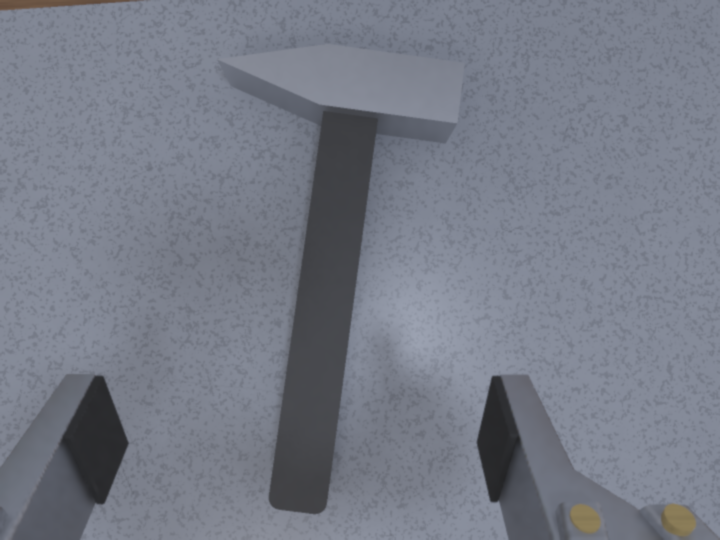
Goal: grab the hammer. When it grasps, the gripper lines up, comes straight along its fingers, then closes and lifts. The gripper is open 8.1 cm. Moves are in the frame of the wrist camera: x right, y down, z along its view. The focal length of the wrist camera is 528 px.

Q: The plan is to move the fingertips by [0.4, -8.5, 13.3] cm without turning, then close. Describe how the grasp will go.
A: It's held firmly, and lifts cleanly.

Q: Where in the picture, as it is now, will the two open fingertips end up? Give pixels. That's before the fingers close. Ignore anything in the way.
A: [255, 154] and [426, 156]

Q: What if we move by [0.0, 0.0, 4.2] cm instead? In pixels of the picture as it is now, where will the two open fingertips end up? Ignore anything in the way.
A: [182, 372] and [450, 372]

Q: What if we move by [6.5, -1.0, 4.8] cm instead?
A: [397, 335] and [653, 335]

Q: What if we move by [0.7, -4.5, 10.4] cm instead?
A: [249, 235] and [442, 236]

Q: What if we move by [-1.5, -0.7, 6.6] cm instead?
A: [162, 340] and [397, 340]
